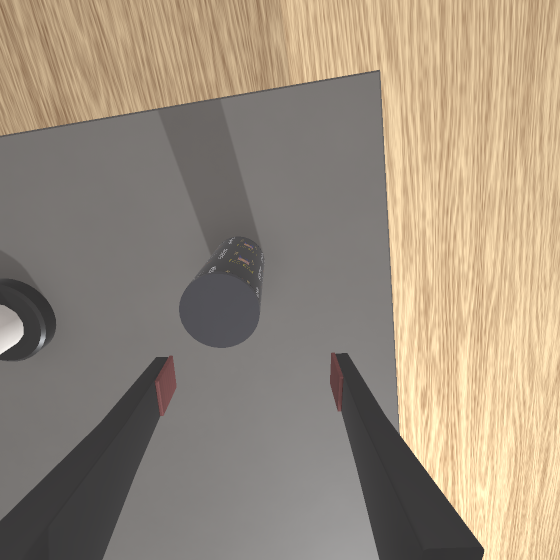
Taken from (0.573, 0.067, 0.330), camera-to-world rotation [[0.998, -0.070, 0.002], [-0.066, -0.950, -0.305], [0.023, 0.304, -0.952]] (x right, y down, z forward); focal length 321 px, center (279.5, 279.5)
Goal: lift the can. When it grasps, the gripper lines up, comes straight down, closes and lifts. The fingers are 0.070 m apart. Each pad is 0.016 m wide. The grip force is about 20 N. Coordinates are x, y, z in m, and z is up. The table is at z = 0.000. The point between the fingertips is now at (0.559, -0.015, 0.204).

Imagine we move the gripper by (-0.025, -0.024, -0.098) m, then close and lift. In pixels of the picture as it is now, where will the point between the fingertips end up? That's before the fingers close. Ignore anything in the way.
(230, 325)

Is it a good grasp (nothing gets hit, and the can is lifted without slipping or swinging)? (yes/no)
no
